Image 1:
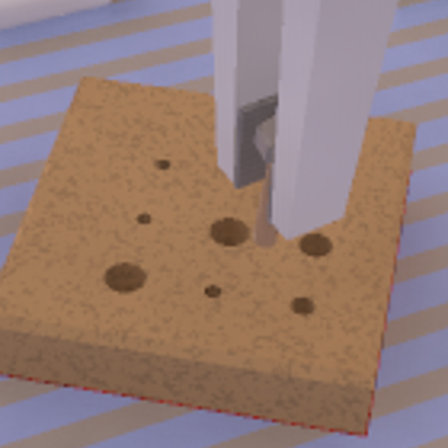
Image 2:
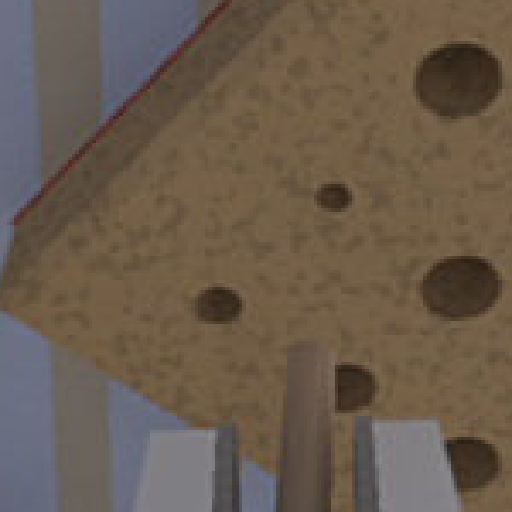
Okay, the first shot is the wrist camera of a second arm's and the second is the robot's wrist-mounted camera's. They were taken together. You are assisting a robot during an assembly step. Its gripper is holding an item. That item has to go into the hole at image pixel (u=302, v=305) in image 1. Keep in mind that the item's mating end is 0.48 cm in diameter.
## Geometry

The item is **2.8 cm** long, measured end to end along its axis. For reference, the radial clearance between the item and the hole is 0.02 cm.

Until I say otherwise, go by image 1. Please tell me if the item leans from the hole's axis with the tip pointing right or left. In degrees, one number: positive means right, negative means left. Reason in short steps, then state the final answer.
Tip at [263, 242]
10 mm back along its center line: [271, 204]
If it were straight, that would be at [267, 202]
The difference has a component of 4.7 px right
At about 5.17 px/mm, that's 4.7 / 5.17 = 0.9 mm
Its back end leans asin(0.9 / 10) = 5° that way, so its tip points left
=> -5
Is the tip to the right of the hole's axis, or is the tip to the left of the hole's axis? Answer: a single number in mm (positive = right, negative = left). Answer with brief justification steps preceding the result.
Tip at [263, 242], hole at [302, 305]
Gap along the axis ≈ 11.3 mm
Pushed straight in, it lands at [260, 283]
Its miss has a component of 44.4 px left
Scale that way ≈ 4.9 px/mm
Offset = 44.4 / 4.9 = 9.1 mm
=> -9.1
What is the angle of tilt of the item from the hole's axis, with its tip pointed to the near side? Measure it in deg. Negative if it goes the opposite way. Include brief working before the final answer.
If it were straight, the item would be seen about 48° from end-on
It's seen about 47° from end-on
Its back end leans 48 - 47 = 1° to the near side, so its tip points to the far side
=> -1
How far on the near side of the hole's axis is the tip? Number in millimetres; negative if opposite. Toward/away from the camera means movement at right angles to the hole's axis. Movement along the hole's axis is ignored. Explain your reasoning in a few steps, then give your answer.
Image 1: tip at [263, 242], hole at [302, 305]
Image 2: tip at [311, 352], hole at [218, 305]
Let g be the gap along the axis, d the offset away from image 1's camera, and s the offset to the right in image 1
s ≈ -9.1 mm
In image 1 it looks 11.6 mm out along the axis: 0.72 g + 0.7 d + 0.02 s = 11.6
In image 2 it looks 9.3 mm across the axis (right is positive): 0.85 d - 0.53 s = 9.3
Solving: g = 11.2 mm, d = 5.3 mm
=> -5.3
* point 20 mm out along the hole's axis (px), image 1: [311, 230]
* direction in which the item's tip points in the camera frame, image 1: [-0.10, 0.58, 0.81]
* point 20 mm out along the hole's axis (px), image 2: [209, 459]
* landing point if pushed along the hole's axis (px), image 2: [308, 273]
